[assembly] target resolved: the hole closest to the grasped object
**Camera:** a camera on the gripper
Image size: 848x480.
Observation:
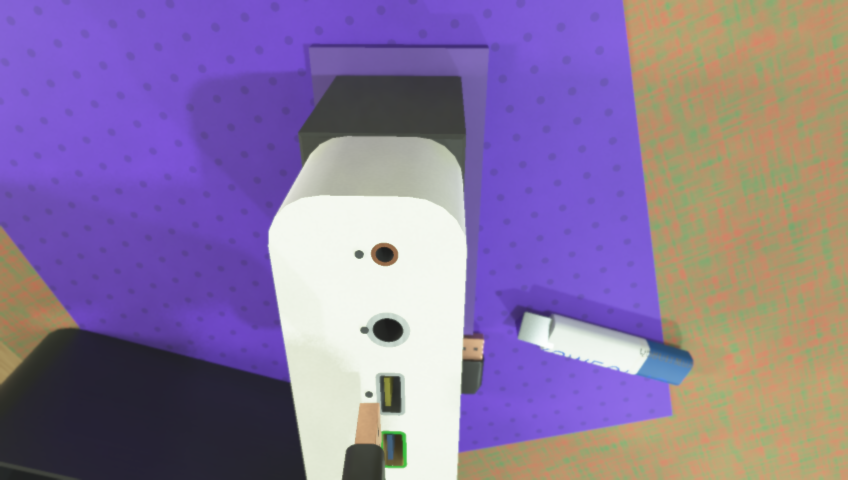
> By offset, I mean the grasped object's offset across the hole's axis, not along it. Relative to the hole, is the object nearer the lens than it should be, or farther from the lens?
Nearer
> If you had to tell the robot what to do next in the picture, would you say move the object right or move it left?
I'd say move it right.
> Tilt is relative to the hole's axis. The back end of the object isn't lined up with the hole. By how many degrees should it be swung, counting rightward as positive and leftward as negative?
-2.1°
